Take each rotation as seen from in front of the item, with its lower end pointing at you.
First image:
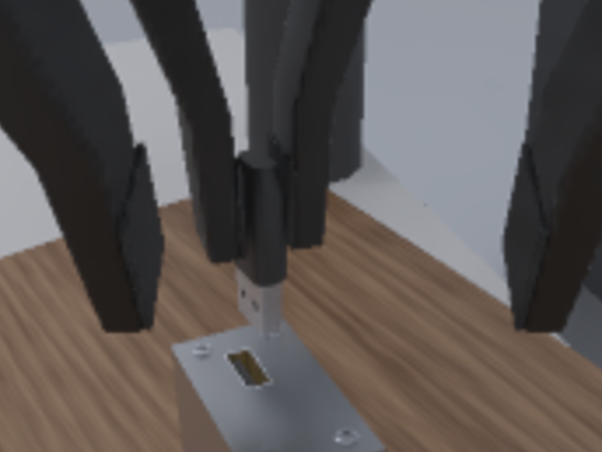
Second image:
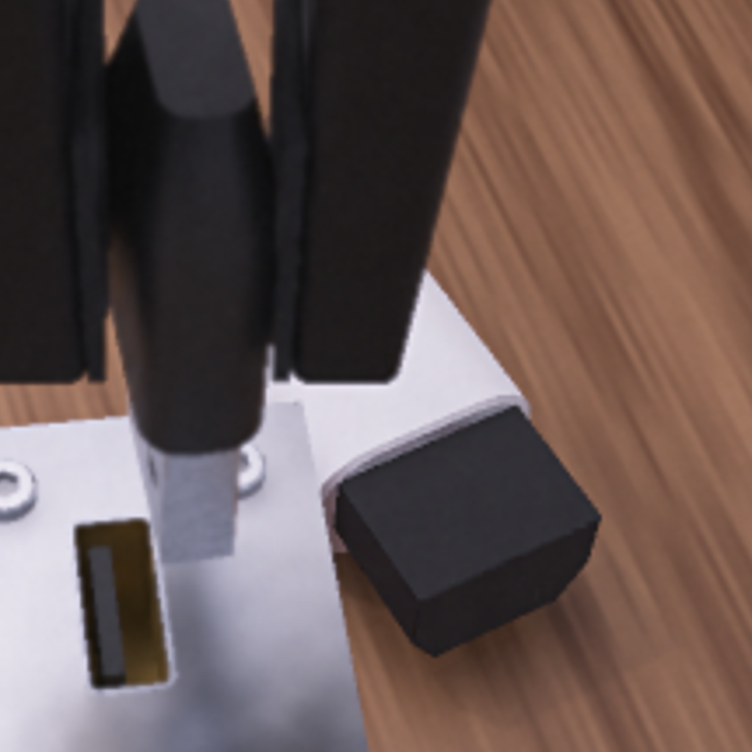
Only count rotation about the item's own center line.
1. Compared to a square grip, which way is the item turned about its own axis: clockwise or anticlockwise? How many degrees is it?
clockwise, 11°

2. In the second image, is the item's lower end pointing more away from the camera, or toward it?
away

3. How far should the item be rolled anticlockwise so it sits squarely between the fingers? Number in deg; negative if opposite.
11
